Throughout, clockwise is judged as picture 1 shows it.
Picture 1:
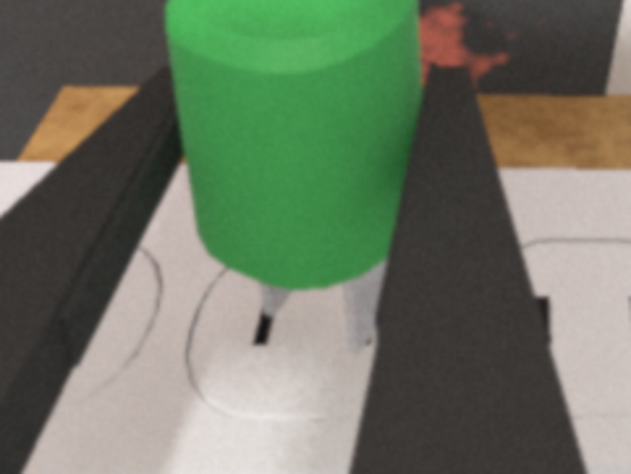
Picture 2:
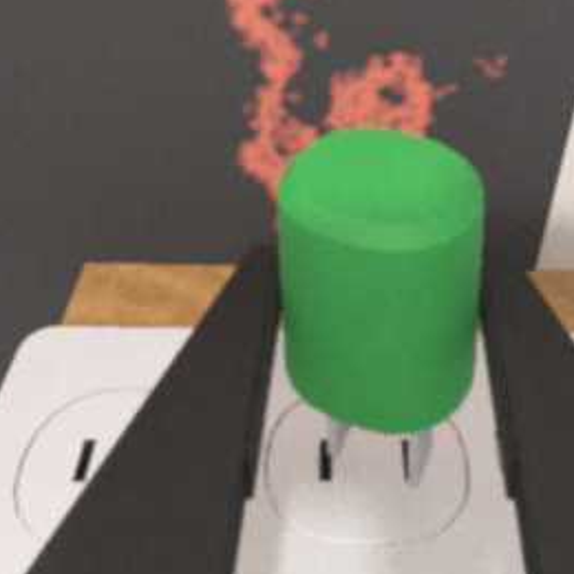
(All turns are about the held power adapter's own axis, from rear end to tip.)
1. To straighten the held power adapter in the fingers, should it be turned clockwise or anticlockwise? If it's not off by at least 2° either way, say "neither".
anticlockwise
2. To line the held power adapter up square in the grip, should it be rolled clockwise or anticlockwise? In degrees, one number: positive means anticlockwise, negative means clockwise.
22
